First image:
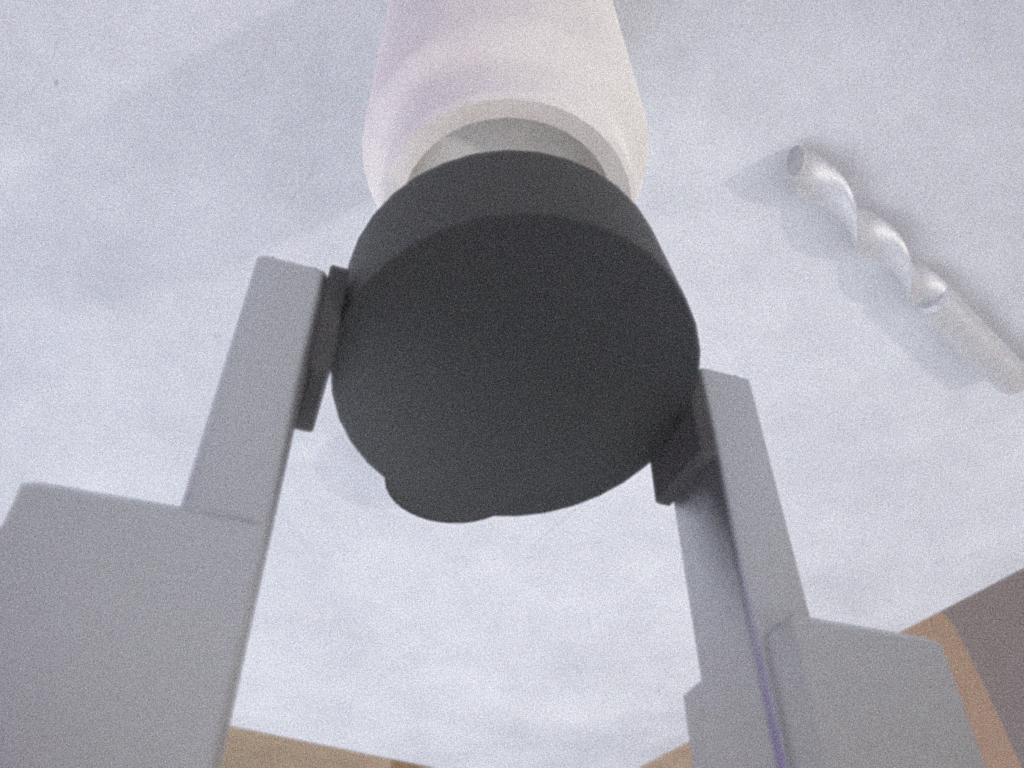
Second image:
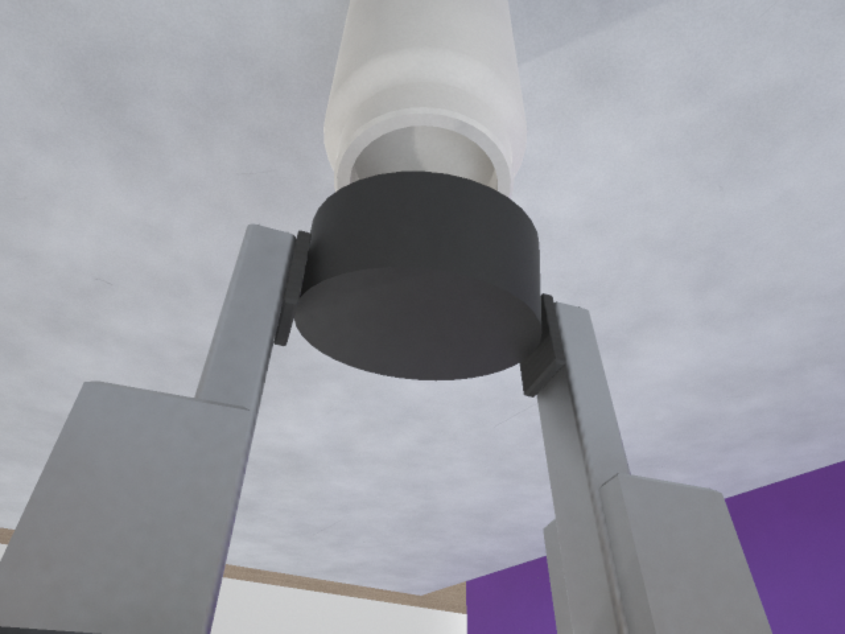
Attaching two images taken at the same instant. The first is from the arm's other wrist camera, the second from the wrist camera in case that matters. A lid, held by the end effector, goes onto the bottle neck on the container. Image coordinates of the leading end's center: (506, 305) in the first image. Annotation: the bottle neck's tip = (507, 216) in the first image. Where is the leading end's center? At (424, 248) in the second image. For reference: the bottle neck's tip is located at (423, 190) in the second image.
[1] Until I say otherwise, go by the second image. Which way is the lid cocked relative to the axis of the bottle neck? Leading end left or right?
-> right
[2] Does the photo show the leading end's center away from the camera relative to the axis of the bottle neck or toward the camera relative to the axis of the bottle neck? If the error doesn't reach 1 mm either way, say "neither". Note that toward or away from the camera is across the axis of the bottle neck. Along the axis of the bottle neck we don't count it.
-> toward
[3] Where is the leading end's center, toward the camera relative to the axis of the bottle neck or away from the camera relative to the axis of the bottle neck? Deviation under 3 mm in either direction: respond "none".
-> none
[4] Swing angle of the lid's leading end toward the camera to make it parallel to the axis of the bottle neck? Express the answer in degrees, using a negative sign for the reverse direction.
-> -9
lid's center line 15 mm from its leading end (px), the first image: (515, 366)
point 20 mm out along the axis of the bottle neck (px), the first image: (510, 298)
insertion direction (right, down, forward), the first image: [-0.02, -0.71, 0.70]
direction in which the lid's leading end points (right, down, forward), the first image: [-0.07, -0.59, 0.80]
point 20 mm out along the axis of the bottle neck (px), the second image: (421, 256)
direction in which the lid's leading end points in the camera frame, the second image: [0.07, -0.88, 0.47]
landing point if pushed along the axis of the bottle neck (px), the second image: (426, 184)
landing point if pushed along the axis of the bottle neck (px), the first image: (504, 225)
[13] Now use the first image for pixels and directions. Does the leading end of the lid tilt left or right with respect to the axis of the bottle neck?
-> left
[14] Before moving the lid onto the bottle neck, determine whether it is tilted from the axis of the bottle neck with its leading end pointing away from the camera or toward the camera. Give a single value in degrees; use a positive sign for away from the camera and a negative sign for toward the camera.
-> 9
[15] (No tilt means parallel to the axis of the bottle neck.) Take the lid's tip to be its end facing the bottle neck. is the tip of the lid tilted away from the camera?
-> yes
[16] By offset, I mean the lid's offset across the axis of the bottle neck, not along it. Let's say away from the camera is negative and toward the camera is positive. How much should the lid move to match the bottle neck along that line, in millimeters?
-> +1.6 mm
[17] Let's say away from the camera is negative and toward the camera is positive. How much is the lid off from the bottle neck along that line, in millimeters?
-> -1.6 mm
